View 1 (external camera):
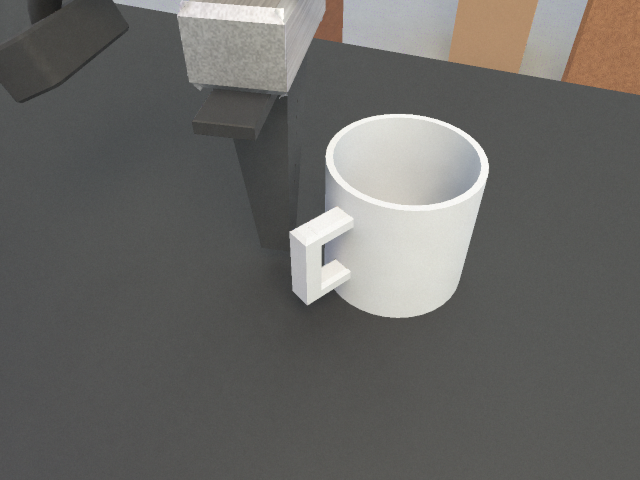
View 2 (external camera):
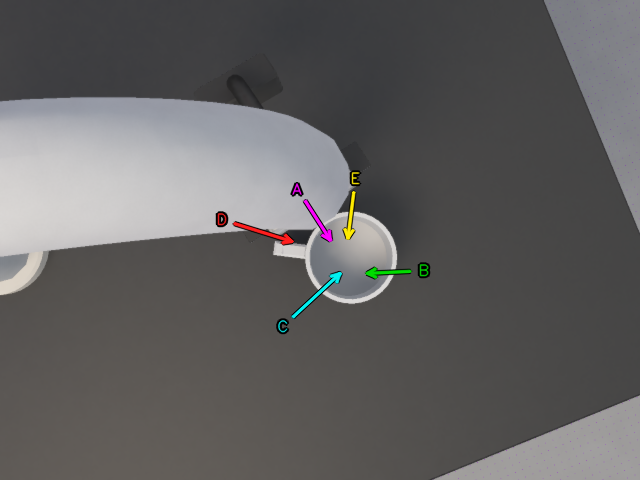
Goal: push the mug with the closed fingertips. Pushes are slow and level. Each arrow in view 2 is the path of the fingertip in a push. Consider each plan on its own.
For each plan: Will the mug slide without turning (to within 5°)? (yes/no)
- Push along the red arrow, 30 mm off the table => yes
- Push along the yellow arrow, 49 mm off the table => yes
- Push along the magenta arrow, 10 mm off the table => yes
